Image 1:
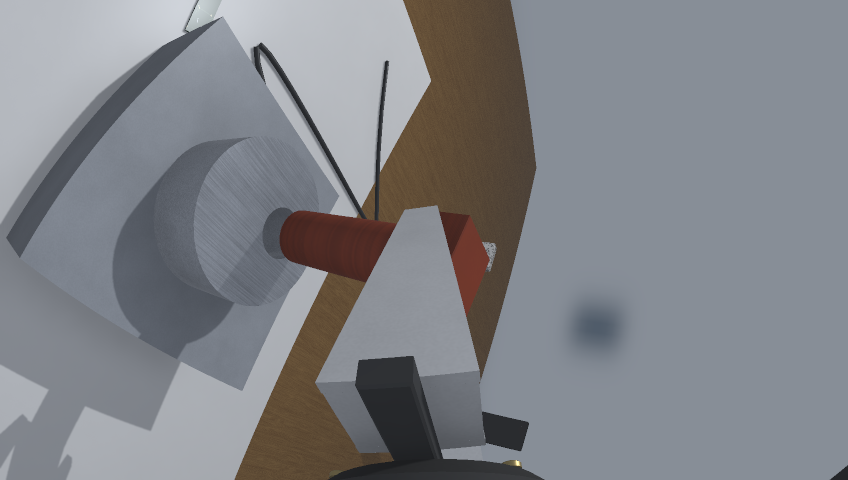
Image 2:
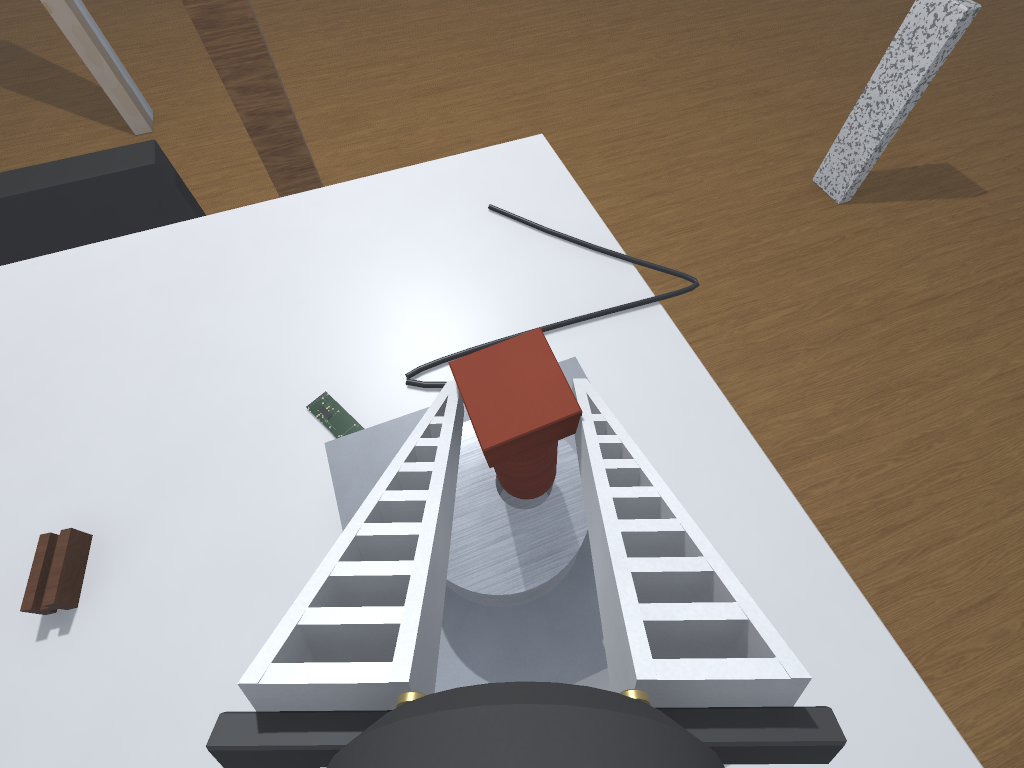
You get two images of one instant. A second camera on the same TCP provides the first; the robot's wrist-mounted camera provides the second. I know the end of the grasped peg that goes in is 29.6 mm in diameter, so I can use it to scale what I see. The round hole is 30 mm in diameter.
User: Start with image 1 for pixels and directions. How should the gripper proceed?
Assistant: Swing the grasped peg's rear end 2° up in the image and 7° away from the camera, pivoting on its leading end. Move the grasped peg 0.1 cm towards the camera. Then slide it straight in.
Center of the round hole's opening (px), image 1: [281, 233]
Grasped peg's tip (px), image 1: [300, 236]
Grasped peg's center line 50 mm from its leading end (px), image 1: [367, 250]
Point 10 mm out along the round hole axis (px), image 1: [293, 235]
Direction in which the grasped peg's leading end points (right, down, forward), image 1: [-0.84, -0.14, 0.53]
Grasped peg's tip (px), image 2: [526, 469]
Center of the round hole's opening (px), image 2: [524, 480]
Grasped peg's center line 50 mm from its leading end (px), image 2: [521, 438]
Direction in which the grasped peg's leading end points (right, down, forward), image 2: [0.07, 0.42, 0.91]
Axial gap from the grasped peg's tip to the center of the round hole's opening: 1.4 cm
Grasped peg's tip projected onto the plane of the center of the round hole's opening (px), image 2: [526, 479]
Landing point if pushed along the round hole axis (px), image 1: [283, 234]
